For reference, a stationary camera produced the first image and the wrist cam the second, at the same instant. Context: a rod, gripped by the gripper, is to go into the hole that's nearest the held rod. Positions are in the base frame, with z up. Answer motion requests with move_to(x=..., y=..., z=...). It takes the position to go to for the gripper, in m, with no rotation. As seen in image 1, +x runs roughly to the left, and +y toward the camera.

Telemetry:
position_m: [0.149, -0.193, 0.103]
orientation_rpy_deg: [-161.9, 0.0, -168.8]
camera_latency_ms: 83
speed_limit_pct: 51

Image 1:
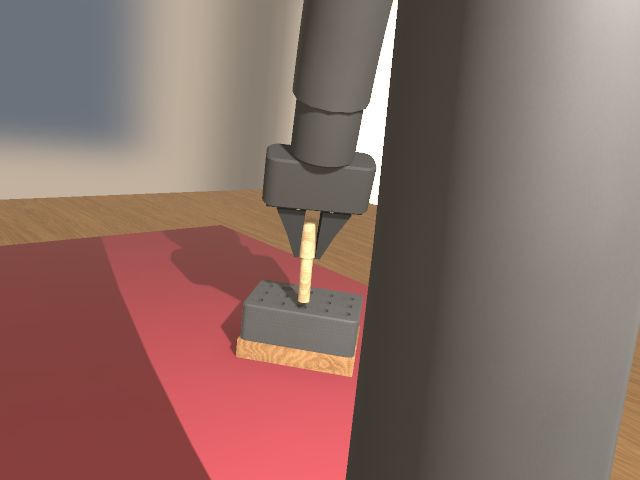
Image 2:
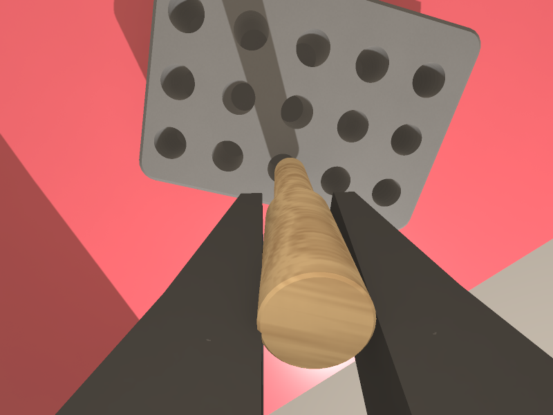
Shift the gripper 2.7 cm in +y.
move_to(x=0.149, y=-0.166, z=0.103)

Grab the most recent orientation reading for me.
[-161.9, 0.0, -168.8]
